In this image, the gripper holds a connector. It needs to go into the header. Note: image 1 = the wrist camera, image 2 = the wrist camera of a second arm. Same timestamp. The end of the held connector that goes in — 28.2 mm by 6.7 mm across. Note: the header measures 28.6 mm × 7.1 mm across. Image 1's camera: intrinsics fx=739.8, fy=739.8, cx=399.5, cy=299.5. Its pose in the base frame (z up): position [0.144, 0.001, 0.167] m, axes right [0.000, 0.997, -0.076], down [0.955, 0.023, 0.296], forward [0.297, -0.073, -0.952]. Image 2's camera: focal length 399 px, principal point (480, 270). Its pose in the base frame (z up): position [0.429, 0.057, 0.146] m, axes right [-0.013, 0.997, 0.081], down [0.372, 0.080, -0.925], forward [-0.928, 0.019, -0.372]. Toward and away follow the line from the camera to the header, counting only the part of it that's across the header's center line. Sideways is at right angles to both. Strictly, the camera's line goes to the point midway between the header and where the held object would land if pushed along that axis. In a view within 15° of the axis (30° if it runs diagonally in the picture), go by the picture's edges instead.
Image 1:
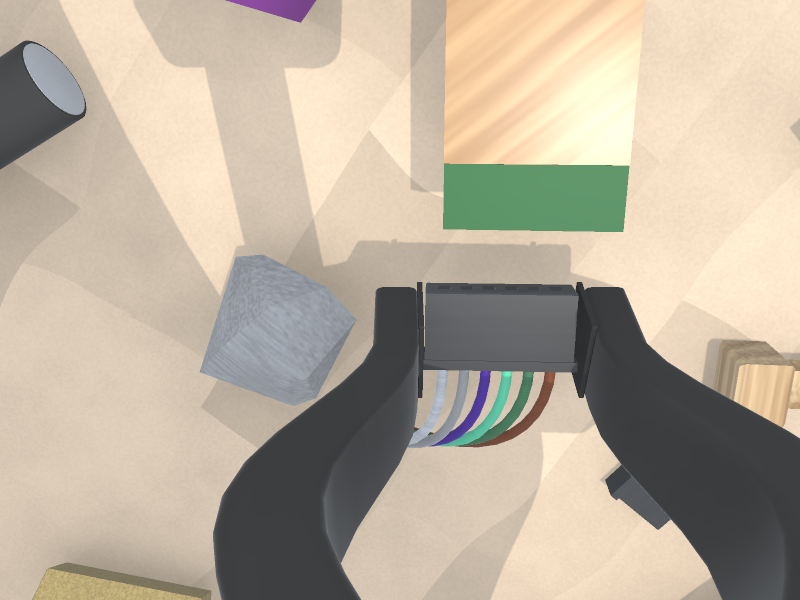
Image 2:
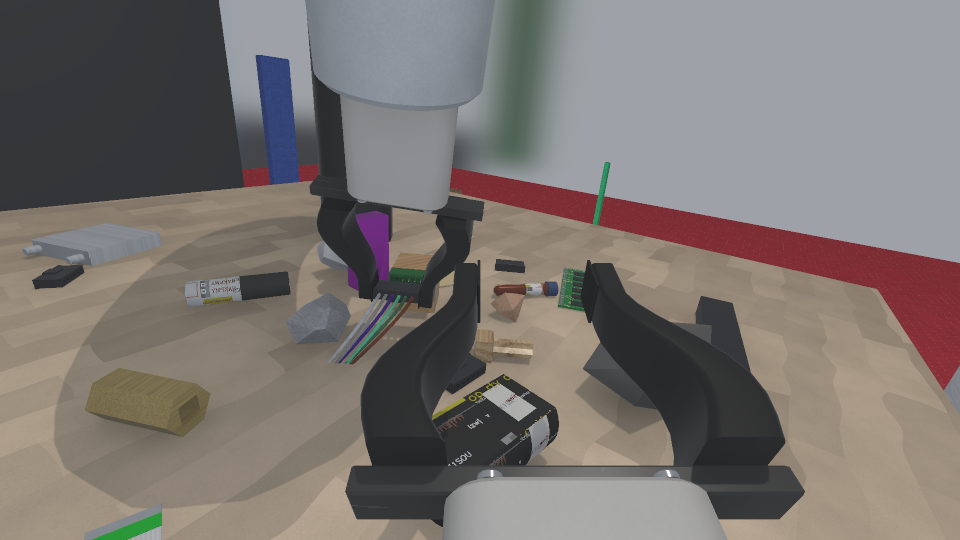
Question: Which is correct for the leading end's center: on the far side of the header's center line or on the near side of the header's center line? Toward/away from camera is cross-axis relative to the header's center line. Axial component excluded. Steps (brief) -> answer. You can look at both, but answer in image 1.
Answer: Image 1: leading end at (500, 288), header at (529, 224)
Image 2: leading end at (400, 286), header at (411, 282)
Let g be the gap along the axis, d the offset away from image 1's camera, and s the offset to the right in image 1
s ≈ -4.9 mm
In image 1 it looks 12.1 mm out along the axis: 0.98 g - 0.2 d = 12.1
In image 2 it looks 5.2 mm out along the axis: 0.43 g + 0.82 d - 0.38 s = 5.2
Solving: g = 11.9 mm, d = -2.2 mm
=> near side

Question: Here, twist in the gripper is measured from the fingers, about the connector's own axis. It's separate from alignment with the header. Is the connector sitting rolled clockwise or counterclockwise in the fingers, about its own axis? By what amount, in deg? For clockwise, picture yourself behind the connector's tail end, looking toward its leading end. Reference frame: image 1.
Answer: counterclockwise, 3°

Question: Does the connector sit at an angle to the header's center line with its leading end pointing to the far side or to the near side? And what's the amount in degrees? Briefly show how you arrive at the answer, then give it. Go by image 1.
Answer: Leading end at (500, 288)
10 mm back along its center line: (498, 337)
If it were straight, that would be at (498, 337)
The difference has a component of 0.0 px to the near side
At about 1.77 px/mm, that's 0.0 / 1.77 = 0.0 mm
Its tail end leans asin(0.0 / 10) = 0° that way
=> 0°

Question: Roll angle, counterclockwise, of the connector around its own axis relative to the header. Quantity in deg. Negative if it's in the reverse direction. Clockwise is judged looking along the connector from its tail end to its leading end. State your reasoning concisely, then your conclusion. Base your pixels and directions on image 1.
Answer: Across its leading end, its midline runs from (425, 287) to (575, 289)
Matched to the header, that would run from (425, 286) to (575, 289)
So it's rolled about 2° clockwise
=> -2

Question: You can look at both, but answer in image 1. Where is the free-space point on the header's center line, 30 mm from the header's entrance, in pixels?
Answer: (521, 373)

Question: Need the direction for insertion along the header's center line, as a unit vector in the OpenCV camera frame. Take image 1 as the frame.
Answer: [0.00, -0.95, -0.30]

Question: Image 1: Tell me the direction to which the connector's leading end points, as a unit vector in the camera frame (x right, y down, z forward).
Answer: [0.00, -0.95, -0.30]

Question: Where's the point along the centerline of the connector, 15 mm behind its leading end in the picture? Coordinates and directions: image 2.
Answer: (395, 295)

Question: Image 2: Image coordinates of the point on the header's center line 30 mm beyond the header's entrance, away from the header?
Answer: (402, 301)

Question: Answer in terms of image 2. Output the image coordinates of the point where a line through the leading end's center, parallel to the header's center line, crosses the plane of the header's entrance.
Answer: (403, 279)

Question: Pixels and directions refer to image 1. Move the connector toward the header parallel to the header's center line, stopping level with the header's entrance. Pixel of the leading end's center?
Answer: (502, 226)
